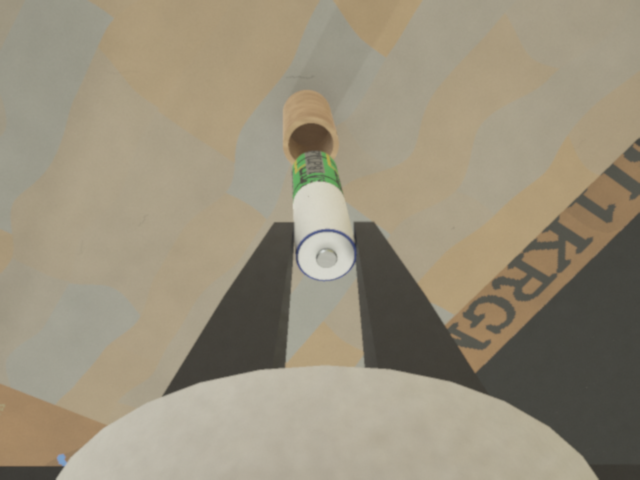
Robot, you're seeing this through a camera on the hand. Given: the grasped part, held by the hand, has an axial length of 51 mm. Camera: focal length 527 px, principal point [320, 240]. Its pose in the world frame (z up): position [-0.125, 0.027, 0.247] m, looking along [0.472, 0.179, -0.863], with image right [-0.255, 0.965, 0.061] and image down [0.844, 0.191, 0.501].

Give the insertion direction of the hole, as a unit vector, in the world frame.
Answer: [0.00, 0.00, -1.00]

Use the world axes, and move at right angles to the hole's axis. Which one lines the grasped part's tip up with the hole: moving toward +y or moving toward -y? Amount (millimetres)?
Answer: -y, 1.7 mm

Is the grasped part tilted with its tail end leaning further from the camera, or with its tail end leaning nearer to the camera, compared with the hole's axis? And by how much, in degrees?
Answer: 0 deg

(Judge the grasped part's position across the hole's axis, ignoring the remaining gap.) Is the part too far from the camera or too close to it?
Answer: Too far from the camera, by 4.8 mm.

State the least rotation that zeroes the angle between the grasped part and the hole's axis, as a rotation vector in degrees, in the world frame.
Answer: [0, 0, 0]

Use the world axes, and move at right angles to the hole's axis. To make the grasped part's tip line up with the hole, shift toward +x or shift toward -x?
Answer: -x
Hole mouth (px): [310, 145]
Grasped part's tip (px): [314, 172]
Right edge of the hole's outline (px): [333, 142]
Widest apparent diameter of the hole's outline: 45 px
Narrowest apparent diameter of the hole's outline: 43 px
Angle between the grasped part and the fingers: 4 deg
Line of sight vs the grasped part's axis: 23 deg
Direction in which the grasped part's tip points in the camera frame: [-0.06, -0.50, 0.86]
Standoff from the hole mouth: 11.3 mm
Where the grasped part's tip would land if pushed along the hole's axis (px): [312, 158]
